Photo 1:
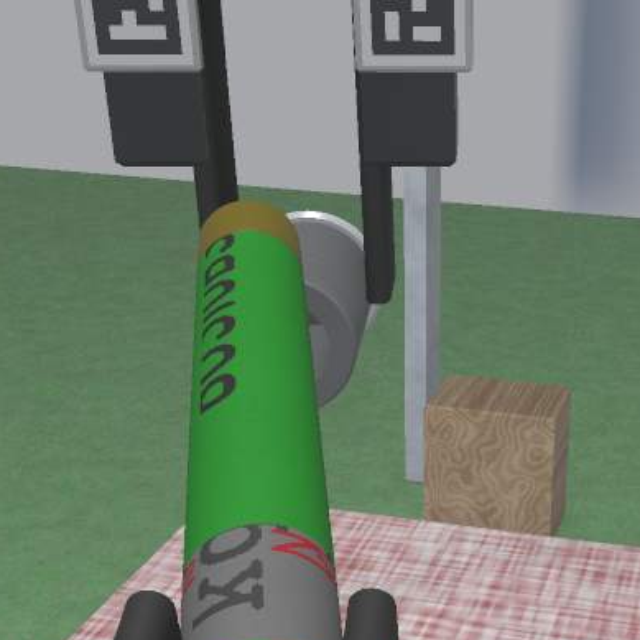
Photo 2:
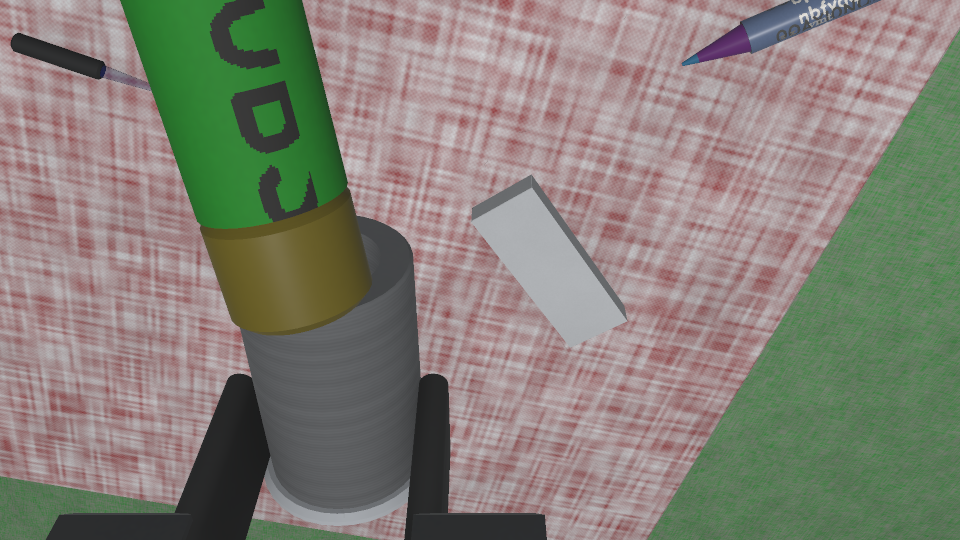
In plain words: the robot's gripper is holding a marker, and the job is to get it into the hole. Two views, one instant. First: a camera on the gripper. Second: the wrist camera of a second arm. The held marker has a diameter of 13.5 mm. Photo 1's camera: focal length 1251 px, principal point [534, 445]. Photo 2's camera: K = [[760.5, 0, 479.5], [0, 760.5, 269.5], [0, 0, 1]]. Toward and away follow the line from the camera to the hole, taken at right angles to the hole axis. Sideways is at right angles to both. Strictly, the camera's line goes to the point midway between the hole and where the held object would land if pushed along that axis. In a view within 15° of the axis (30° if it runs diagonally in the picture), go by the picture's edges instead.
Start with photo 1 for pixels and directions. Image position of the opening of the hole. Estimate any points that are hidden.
[282, 347]
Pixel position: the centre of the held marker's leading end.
[249, 244]
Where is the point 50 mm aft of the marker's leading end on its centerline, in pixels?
[256, 447]
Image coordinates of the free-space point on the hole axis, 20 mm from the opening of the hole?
[260, 397]
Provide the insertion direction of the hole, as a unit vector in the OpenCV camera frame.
[-0.04, -0.40, 0.91]
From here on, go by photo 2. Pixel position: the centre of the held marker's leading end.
[304, 304]
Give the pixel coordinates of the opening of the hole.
[322, 259]
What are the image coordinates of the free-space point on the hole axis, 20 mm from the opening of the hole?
[298, 101]
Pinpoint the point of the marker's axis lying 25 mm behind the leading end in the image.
[224, 34]
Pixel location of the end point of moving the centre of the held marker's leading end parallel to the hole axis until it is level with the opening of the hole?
[314, 358]
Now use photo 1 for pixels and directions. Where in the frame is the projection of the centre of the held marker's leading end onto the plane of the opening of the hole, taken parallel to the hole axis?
[258, 231]
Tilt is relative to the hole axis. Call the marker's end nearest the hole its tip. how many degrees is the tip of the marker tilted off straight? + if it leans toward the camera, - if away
+4°
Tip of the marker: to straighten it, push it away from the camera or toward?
Away
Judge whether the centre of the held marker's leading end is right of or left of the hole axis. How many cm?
Left, 1.07 cm
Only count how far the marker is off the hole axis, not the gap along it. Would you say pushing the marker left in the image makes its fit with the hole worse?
Yes
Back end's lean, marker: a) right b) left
a
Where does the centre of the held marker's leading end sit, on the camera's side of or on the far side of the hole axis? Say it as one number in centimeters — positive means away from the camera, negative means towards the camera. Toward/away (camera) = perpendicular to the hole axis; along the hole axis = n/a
-1.38
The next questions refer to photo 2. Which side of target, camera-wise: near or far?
Near.
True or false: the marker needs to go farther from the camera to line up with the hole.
True
